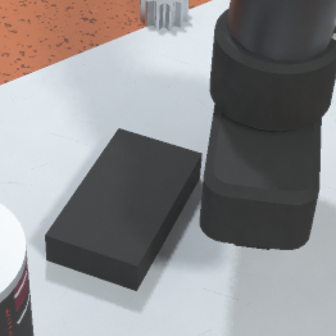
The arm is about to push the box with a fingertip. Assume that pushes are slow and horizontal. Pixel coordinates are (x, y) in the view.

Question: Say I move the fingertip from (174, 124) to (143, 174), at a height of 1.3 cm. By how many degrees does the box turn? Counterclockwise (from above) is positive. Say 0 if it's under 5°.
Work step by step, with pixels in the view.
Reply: In the view, it goes mostly down.
The center of mass is at (127, 205).
The push's line passes through the center of mass.
Pushing down, through the center of mass, slides it with almost no turn.
Answer: 0
